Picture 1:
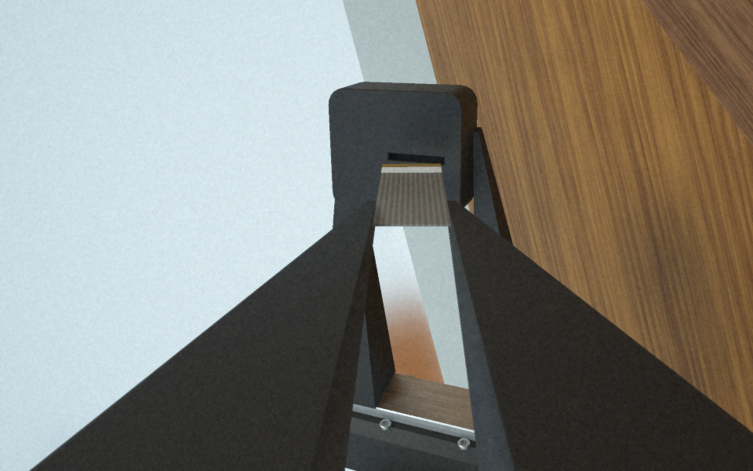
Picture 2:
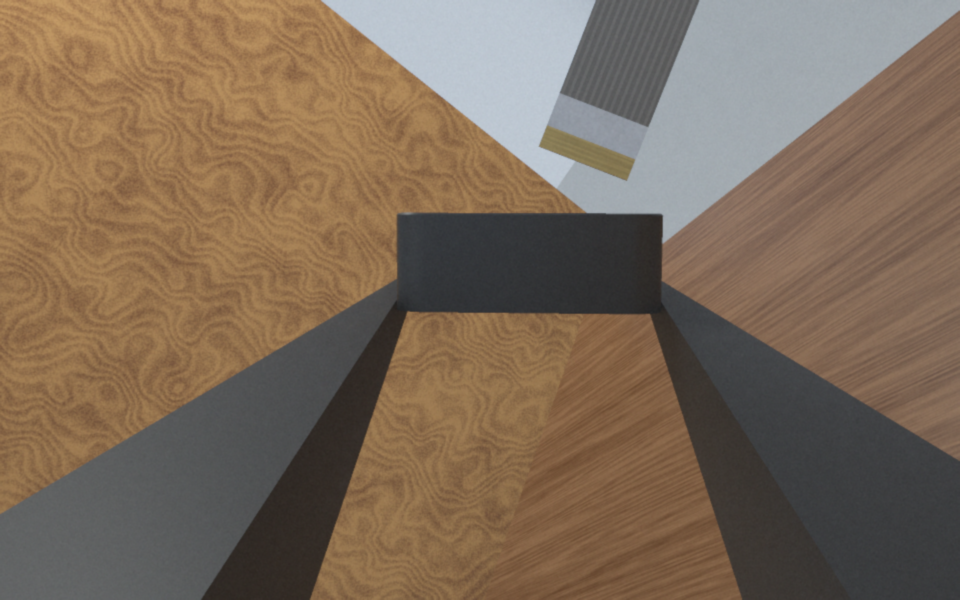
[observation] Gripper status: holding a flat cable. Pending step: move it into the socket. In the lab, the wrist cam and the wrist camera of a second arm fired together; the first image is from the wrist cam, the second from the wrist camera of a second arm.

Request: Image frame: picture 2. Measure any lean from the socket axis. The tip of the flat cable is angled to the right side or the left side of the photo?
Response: It is angled to the left side.
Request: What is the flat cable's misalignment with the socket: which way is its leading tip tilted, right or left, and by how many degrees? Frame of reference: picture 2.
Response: Left, 21 degrees
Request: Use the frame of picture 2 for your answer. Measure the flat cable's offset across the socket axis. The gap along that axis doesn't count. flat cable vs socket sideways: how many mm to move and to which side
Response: 2 mm, left
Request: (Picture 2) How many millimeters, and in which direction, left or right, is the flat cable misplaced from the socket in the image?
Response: 2 mm, right
